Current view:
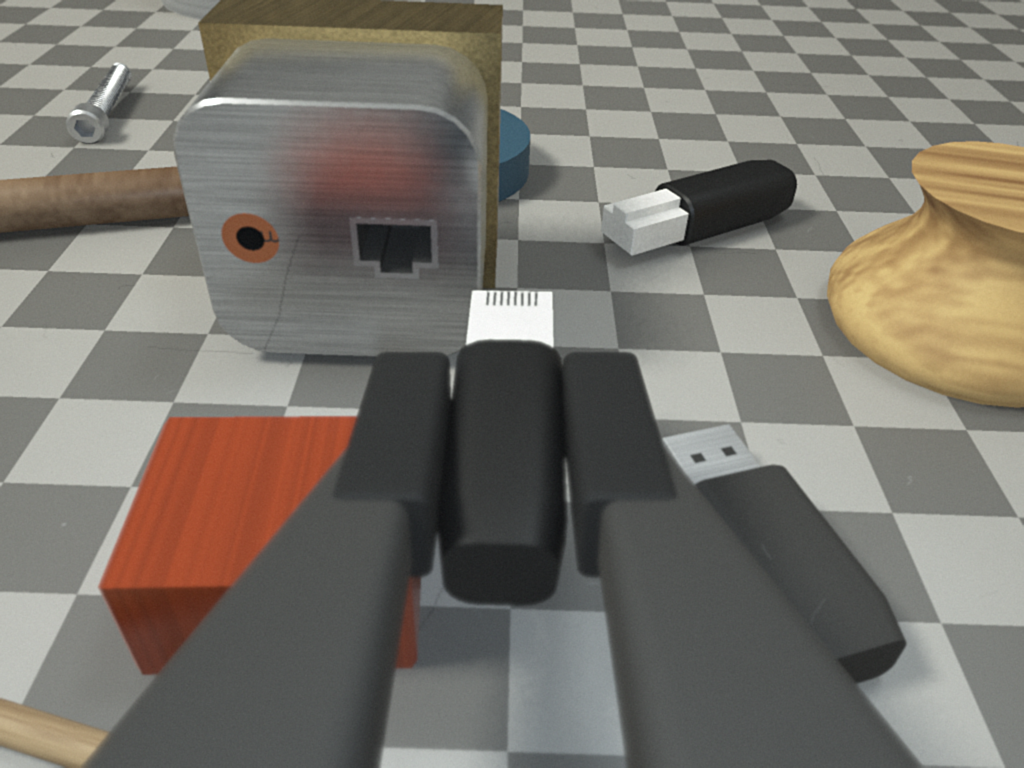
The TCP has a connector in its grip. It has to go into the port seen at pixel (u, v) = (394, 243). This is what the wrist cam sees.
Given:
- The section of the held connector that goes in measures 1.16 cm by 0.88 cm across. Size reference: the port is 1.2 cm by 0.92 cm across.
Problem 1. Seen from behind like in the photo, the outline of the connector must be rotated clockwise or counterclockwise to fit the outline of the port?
clockwise
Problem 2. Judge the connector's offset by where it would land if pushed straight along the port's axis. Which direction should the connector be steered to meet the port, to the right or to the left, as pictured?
It should be steered to the left.
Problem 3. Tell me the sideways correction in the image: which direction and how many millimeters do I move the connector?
Left, 19.4 mm
